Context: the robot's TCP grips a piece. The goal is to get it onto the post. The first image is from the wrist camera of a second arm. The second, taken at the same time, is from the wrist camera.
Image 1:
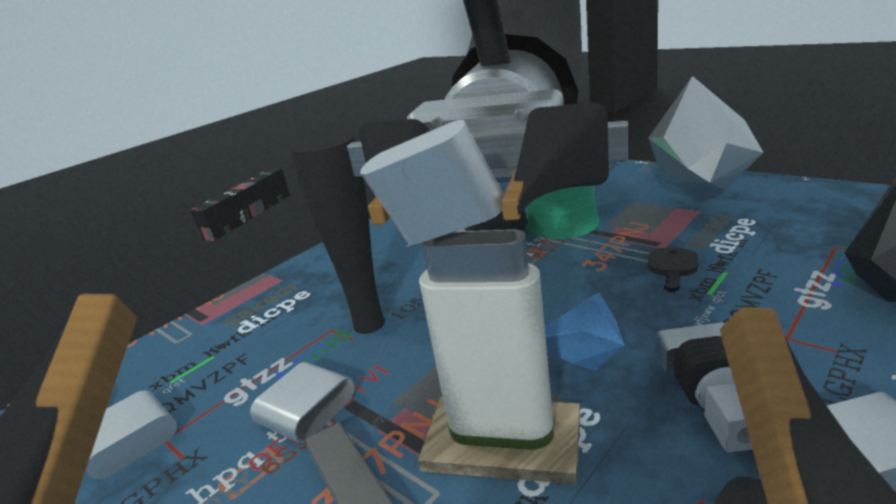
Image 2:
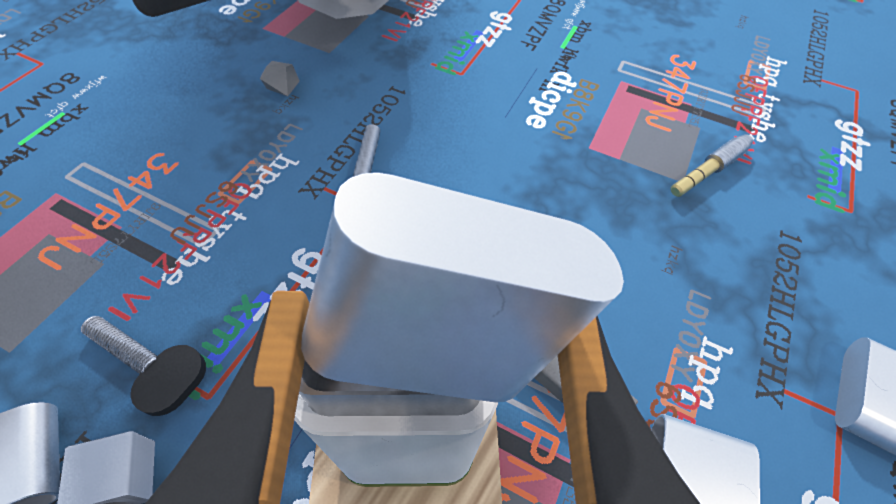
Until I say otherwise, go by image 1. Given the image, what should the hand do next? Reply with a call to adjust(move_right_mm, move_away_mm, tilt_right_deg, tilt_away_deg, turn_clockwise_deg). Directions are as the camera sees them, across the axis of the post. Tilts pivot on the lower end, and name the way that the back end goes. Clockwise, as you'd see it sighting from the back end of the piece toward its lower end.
adjust(4.9, -1.9, 20, 4, -1)
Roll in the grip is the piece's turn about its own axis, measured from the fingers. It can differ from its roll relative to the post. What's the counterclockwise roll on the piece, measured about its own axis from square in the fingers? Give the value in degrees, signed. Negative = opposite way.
2
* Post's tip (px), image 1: (472, 238)
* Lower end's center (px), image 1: (455, 221)
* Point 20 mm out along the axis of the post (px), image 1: (464, 181)
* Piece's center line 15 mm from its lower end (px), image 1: (433, 184)
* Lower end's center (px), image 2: (419, 354)
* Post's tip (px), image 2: (389, 363)
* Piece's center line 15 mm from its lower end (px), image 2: (450, 302)
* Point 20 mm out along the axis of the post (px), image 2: (380, 314)
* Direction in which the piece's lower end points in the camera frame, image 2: [-0.34, 0.64, 0.69]
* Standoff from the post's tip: 6.1 mm
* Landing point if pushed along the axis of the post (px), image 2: (419, 366)
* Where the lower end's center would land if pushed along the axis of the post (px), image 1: (457, 237)
